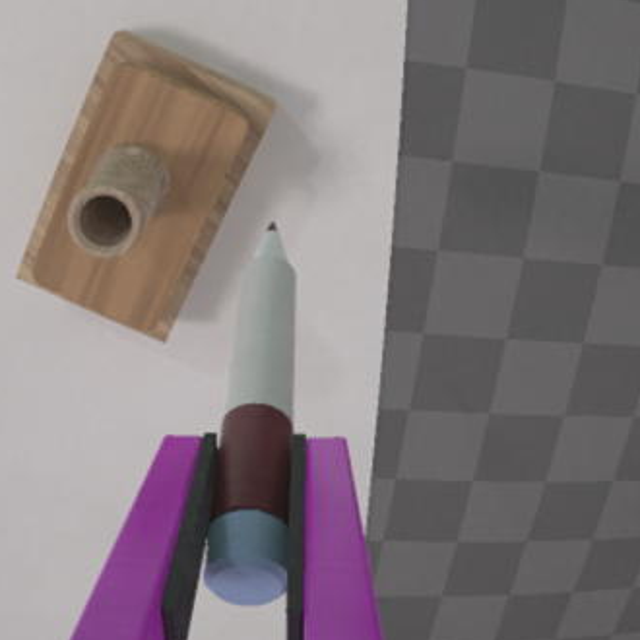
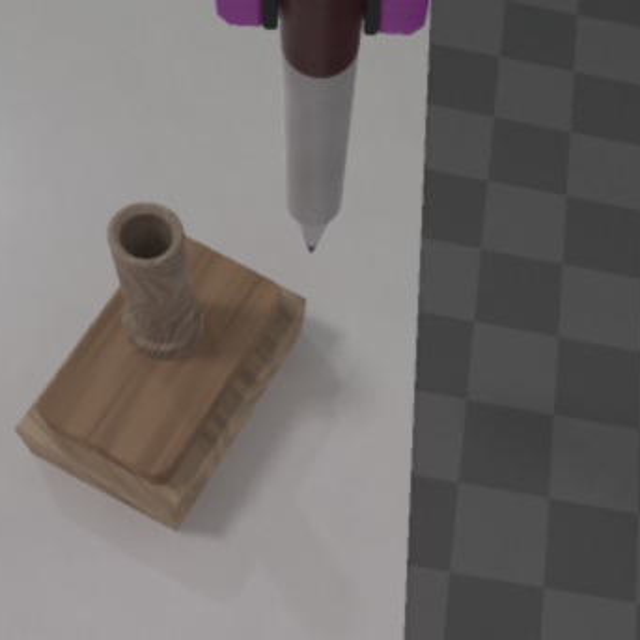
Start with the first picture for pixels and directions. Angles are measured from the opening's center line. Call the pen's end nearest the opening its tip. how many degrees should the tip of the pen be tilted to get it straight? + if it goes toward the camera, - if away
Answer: -13°
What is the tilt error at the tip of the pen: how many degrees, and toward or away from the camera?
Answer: 13° toward the camera
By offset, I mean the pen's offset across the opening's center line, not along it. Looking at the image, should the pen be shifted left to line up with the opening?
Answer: Yes
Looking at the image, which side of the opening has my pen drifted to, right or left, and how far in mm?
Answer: Right, 34.8 mm
